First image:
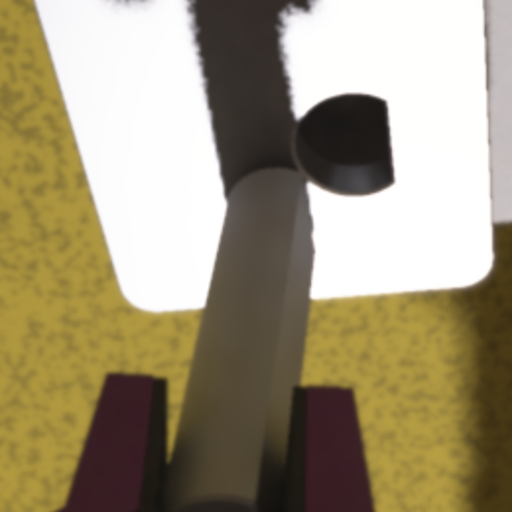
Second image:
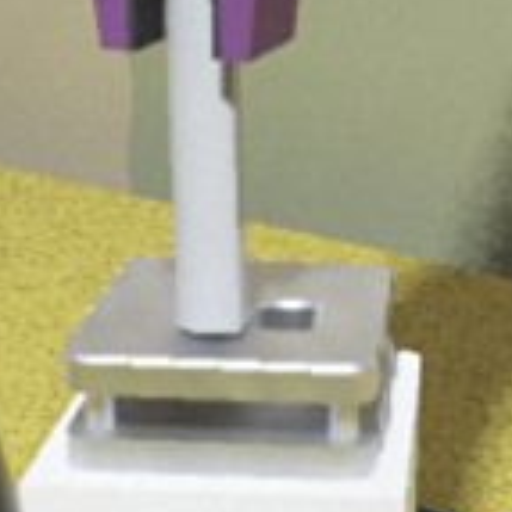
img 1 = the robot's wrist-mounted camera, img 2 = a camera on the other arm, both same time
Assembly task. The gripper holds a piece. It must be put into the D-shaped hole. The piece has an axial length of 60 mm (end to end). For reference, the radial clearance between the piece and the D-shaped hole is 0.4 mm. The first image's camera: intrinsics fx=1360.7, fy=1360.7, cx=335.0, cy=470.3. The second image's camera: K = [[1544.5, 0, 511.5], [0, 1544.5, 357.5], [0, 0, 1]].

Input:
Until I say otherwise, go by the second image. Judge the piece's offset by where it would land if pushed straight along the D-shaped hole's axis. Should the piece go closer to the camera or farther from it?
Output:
Farther
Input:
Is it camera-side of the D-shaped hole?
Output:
Yes.
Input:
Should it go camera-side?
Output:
No.
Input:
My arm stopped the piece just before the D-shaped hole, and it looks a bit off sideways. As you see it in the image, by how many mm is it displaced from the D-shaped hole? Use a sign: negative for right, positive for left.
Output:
+12 mm
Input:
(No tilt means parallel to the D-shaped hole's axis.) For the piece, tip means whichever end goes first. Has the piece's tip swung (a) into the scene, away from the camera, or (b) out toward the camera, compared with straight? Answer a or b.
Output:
b
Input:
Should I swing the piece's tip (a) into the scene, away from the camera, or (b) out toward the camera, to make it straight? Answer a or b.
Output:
a
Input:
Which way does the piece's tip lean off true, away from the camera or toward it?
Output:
Toward
